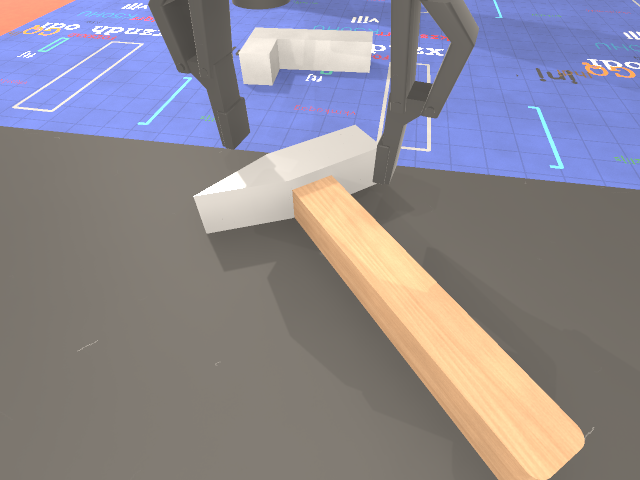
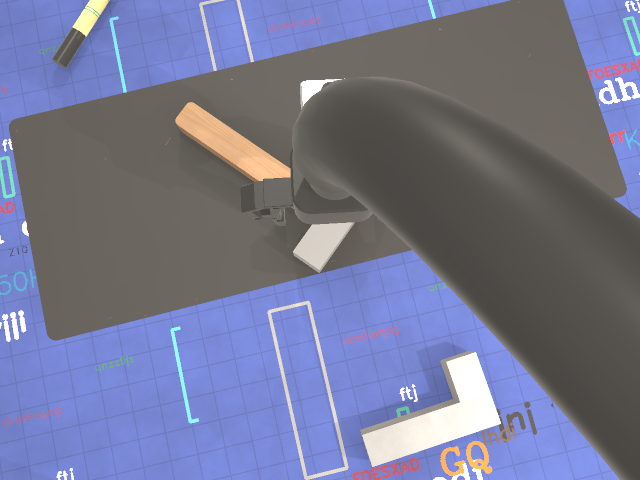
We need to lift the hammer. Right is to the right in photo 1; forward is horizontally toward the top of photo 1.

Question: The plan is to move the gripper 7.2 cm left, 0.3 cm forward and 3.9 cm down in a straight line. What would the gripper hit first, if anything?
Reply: The hammer
